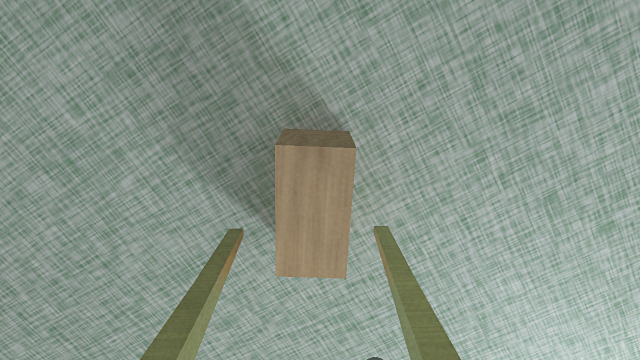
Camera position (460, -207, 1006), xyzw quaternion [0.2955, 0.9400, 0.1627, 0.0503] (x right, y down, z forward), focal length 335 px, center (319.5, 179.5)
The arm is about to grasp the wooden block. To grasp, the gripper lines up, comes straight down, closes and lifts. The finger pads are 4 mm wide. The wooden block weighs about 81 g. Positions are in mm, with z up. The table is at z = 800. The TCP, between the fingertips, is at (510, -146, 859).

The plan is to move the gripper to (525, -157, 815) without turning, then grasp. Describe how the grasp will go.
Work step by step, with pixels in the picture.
Open fingertips: (227, 196) and (331, 194)
Their height above the table: 15 mm
Way in: a finger hits the wooden block at (342, 210).
Answer: A finger hits the wooden block on the way in.
